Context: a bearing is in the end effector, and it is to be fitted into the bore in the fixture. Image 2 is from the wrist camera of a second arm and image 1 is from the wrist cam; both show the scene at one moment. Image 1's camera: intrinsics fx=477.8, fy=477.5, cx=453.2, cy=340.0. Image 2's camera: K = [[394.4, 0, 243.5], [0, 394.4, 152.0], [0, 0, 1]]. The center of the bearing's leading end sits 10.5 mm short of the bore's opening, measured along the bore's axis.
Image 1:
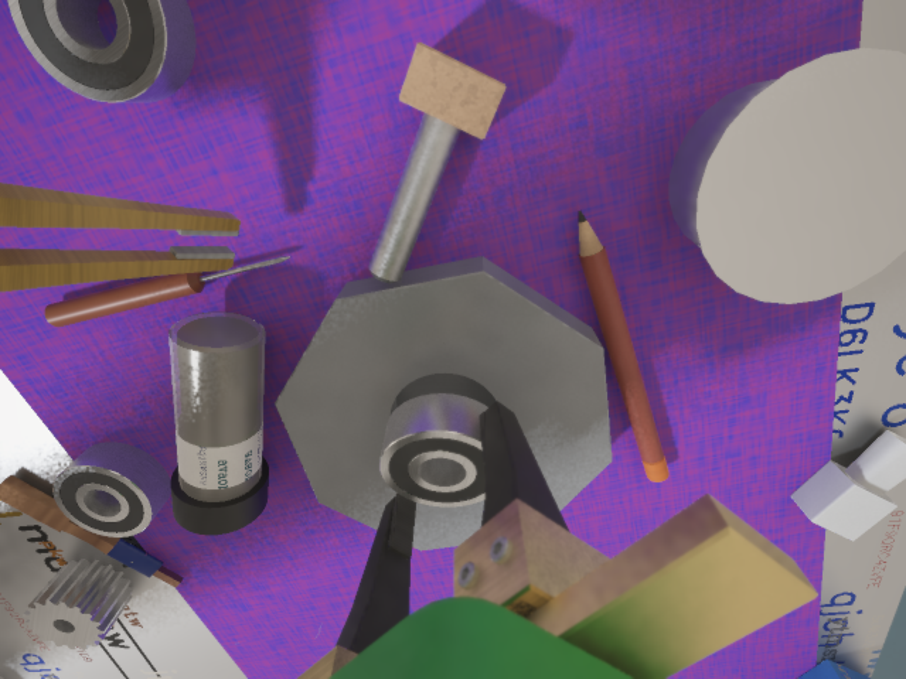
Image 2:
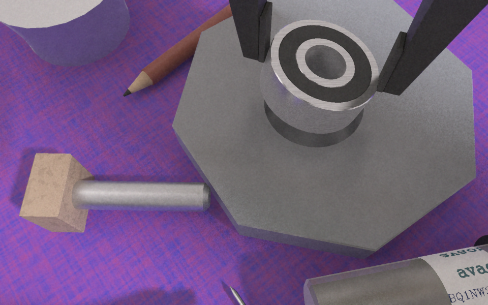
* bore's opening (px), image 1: (445, 421)
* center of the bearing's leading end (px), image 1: (445, 434)
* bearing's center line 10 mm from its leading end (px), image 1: (443, 461)
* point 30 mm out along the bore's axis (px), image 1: (441, 484)
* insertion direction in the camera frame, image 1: [0.03, -0.44, 0.90]
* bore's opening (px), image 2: (313, 102)
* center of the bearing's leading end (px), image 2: (310, 88)
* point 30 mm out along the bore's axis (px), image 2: (326, 51)
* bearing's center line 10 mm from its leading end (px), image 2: (321, 69)
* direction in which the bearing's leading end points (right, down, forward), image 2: [-0.20, 0.46, 0.87]
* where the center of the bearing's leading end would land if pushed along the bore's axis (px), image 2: (307, 103)
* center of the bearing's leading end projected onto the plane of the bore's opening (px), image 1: (446, 415)
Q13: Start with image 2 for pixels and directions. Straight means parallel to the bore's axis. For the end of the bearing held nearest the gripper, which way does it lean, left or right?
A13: right
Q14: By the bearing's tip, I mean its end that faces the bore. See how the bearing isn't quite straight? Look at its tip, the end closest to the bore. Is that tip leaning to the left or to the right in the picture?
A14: Left
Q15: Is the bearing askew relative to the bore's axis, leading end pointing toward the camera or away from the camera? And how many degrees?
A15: toward, 7°
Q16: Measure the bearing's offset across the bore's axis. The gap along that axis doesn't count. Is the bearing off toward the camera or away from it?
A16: toward
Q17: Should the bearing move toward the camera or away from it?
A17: away
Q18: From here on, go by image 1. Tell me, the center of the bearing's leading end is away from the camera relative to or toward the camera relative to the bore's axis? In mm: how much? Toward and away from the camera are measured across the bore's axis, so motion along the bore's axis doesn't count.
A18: toward, 2.5 mm
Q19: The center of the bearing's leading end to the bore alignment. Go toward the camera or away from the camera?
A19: away
